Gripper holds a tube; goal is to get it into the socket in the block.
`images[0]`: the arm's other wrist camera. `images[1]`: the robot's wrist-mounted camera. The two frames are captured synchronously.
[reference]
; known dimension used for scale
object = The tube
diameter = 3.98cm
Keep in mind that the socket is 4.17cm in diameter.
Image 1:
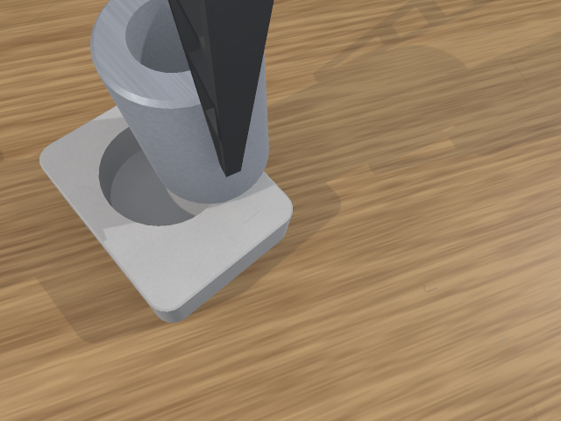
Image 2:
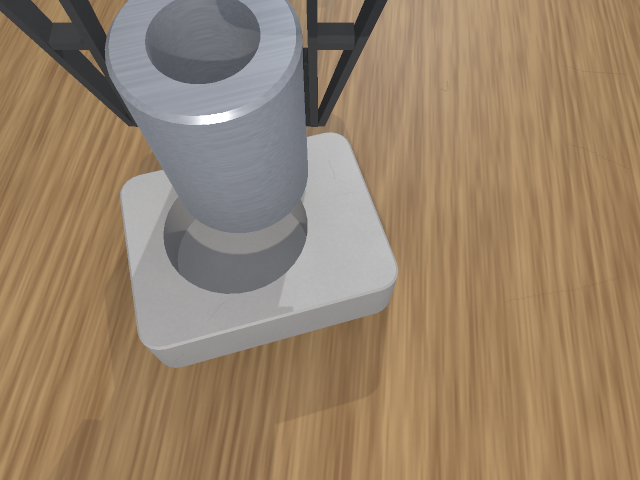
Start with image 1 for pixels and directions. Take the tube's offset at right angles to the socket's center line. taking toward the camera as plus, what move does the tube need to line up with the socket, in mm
+3.2 mm
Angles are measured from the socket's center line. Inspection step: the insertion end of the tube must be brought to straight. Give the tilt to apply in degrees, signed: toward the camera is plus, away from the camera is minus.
2°
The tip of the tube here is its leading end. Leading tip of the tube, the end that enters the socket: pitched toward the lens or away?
Away
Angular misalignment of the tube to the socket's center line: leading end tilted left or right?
right
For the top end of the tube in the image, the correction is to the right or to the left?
right
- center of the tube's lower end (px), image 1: [210, 149]
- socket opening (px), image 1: [162, 169]
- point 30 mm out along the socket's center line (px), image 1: [149, 117]
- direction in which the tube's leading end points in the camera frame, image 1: [0.00, 0.36, 0.93]
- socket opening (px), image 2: [235, 226]
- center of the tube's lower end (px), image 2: [241, 171]
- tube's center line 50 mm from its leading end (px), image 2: [209, 58]
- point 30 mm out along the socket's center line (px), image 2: [218, 165]
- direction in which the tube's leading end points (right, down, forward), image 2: [0.00, 0.36, 0.93]
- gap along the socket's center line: 3.2 mm
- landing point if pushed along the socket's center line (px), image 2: [243, 177]
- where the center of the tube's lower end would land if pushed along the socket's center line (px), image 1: [211, 154]
